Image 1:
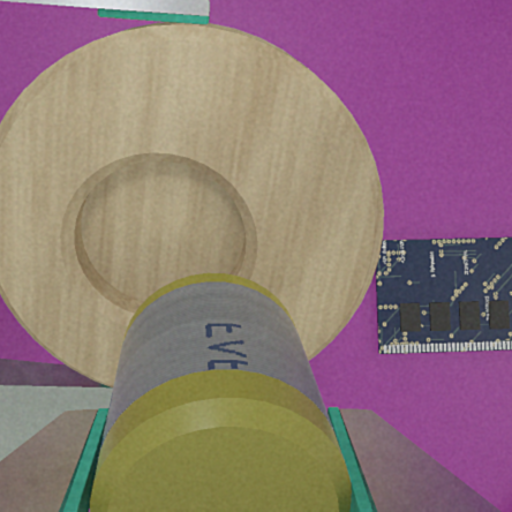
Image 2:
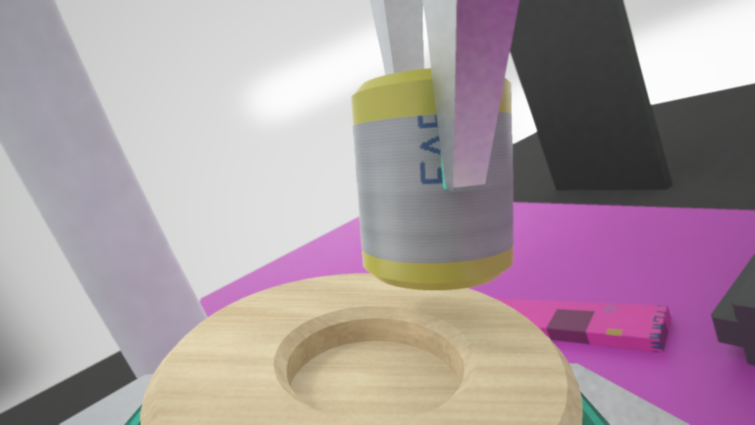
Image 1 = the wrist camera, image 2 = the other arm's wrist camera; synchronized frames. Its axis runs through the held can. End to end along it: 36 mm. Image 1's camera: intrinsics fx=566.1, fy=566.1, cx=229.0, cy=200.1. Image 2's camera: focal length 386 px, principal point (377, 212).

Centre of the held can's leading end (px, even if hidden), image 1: (210, 347)
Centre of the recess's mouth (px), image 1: (159, 248)
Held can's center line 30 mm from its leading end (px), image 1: (220, 482)
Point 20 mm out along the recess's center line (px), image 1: (145, 305)
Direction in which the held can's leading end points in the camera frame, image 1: [-0.07, -0.29, 0.96]
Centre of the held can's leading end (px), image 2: (436, 268)
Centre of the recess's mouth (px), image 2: (375, 349)
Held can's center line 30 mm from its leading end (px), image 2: (429, 115)
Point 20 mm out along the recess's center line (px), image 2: (374, 241)
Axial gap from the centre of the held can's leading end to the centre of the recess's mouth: 11.5 mm
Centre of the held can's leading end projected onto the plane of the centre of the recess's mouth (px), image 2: (434, 320)
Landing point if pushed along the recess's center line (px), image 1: (211, 312)
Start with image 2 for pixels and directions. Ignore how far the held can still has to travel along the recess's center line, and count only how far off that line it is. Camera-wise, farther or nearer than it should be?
Farther
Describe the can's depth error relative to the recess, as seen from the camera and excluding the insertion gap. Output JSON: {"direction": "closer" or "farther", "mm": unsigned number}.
{"direction": "farther", "mm": 11.7}
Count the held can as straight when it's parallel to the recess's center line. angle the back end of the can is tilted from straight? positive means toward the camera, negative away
-2°
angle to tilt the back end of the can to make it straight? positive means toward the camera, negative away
+2°
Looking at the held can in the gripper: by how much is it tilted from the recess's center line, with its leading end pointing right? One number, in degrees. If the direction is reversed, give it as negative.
4
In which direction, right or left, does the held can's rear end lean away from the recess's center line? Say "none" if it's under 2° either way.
Left
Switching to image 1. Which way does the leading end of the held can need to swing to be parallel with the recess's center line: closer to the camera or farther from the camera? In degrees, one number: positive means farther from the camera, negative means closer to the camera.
-4
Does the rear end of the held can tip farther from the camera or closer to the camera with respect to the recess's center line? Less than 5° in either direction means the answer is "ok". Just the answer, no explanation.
ok
